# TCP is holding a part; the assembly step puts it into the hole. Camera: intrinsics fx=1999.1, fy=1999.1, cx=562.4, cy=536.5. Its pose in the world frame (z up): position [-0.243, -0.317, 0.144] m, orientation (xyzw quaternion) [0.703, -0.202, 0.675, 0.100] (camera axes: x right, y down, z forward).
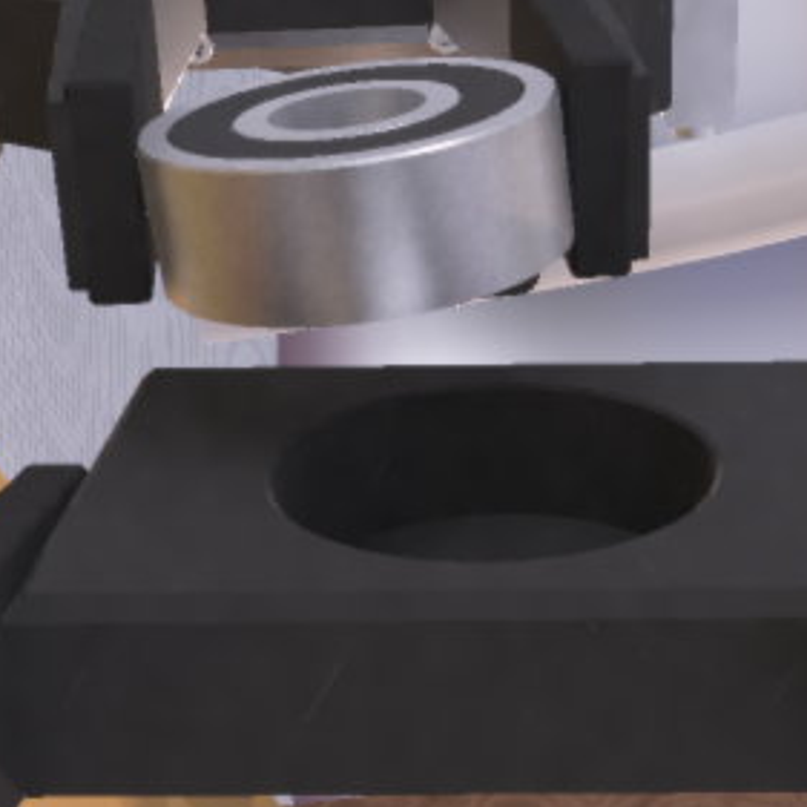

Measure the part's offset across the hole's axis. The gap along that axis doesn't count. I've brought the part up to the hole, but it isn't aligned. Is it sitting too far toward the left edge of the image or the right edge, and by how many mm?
The left edge, 9.5 mm
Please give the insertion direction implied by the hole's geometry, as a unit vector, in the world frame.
[0.01, -0.99, -0.13]
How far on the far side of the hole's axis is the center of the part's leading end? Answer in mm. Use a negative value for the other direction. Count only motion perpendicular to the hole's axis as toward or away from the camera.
17.1
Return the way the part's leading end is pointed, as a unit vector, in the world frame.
[0.02, -1.00, -0.04]
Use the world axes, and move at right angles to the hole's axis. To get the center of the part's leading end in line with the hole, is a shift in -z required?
no
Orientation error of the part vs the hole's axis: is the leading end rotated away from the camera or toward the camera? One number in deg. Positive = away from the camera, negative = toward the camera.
0
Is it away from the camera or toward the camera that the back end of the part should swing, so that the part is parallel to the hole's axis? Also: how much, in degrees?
0°
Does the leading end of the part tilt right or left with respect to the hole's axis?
right
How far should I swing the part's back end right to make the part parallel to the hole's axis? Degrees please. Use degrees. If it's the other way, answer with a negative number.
5
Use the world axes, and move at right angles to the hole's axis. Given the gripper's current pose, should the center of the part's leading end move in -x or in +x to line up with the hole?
-x
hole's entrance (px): [493, 463]
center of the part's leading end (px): [369, 255]
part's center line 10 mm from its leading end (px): [351, 140]
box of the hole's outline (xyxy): [269, 384, 716, 559]
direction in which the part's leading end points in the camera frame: [0.11, 0.90, 0.43]
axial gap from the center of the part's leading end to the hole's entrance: 12.6 mm
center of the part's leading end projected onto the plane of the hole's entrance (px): [378, 393]
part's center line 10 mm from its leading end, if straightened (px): [362, 139]
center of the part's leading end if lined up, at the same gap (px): [488, 314]
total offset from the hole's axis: 19.5 mm
